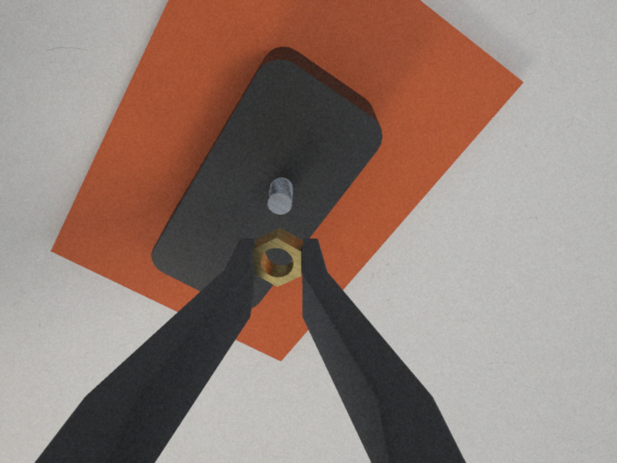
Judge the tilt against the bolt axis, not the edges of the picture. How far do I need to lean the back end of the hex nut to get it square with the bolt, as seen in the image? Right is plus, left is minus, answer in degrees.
6°
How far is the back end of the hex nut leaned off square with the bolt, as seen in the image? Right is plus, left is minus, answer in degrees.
-6°
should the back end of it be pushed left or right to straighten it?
right
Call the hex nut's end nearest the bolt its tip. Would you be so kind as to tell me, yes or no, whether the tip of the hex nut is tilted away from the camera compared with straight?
Yes
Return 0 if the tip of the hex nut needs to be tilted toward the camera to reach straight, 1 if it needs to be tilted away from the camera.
0
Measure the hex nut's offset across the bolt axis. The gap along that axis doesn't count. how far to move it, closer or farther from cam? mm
closer, 3.2 mm
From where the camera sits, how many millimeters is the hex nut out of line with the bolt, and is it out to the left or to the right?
1.8 mm, to the right
